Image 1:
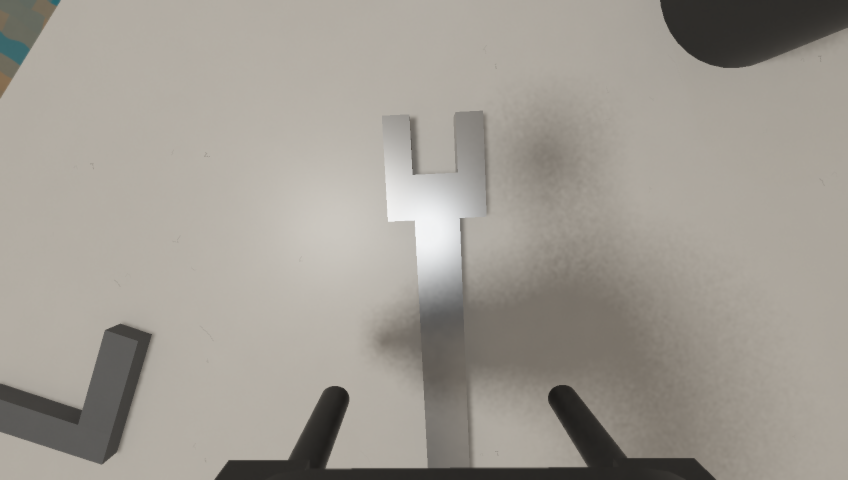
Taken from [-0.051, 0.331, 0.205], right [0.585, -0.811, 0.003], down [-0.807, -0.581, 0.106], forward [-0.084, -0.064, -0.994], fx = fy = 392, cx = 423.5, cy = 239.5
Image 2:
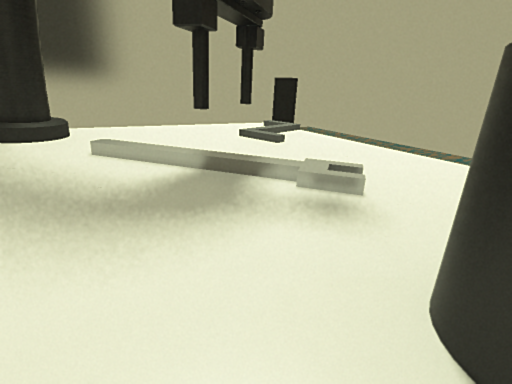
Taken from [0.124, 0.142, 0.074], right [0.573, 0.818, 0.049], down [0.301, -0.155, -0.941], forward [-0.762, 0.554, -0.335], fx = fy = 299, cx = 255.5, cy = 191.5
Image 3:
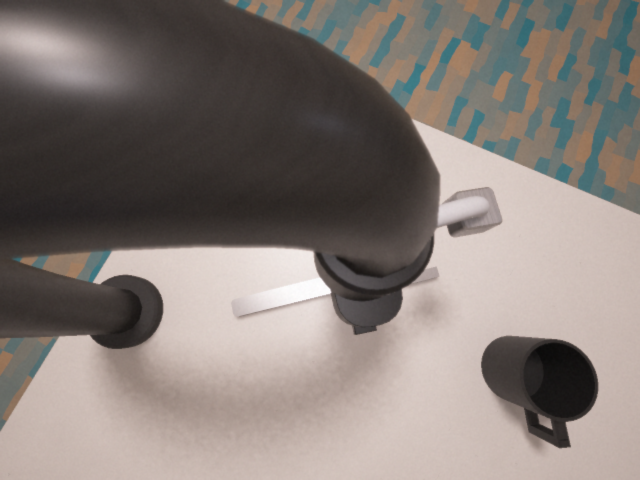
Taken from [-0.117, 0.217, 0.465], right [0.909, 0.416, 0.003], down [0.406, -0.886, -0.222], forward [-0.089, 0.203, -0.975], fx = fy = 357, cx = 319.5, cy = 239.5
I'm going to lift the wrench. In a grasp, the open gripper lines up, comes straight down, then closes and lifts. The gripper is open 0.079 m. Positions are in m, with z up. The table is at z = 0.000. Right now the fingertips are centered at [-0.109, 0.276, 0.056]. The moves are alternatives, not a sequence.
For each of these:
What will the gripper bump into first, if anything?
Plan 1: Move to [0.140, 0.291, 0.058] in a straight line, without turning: The mug
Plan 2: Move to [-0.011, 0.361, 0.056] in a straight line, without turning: Nothing
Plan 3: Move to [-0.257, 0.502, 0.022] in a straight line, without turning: Nothing
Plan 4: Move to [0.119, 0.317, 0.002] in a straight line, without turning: The mug
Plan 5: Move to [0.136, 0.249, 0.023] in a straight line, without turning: The mug
